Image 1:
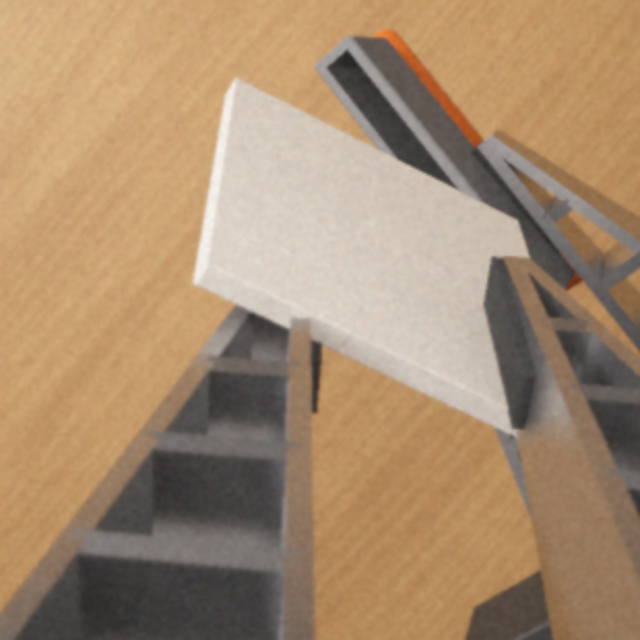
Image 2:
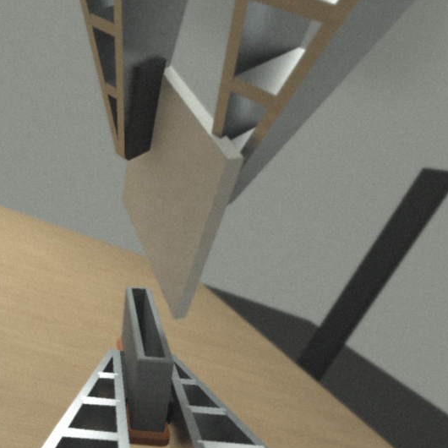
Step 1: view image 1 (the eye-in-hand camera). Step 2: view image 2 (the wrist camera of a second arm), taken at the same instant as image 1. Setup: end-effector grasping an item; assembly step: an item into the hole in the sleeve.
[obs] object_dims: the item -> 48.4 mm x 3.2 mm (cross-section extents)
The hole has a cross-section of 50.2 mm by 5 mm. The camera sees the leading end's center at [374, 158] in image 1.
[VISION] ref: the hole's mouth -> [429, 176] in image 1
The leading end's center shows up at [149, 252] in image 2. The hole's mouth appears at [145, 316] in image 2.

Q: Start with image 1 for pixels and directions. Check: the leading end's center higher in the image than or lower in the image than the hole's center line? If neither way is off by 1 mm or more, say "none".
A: higher

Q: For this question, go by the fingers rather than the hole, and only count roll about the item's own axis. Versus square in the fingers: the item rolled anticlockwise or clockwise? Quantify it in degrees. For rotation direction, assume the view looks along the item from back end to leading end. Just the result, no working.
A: 26 deg clockwise

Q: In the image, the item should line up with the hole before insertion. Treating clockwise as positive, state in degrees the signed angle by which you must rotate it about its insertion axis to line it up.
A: +16°

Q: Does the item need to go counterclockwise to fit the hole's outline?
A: No

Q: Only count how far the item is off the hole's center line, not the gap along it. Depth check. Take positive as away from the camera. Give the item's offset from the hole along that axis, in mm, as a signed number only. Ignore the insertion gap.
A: +1.8

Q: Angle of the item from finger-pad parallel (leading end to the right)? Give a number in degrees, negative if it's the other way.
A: 0

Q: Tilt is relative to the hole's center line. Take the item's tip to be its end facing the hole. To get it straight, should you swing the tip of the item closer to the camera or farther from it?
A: closer

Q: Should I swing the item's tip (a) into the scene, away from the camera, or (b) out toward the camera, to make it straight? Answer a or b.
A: b
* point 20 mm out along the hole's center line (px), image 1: [392, 189]
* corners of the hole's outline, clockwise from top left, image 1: [326, 67], [347, 48], [541, 294], [516, 311]
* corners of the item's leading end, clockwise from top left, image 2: [122, 200], [131, 199], [185, 318], [173, 320]
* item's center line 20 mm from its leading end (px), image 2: [161, 197]
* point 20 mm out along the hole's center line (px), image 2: [152, 250]
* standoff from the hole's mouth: 17.9 mm
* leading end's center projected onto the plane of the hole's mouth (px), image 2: [143, 309]
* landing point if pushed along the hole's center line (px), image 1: [408, 149]

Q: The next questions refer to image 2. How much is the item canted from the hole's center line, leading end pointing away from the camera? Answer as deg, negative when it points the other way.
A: 31
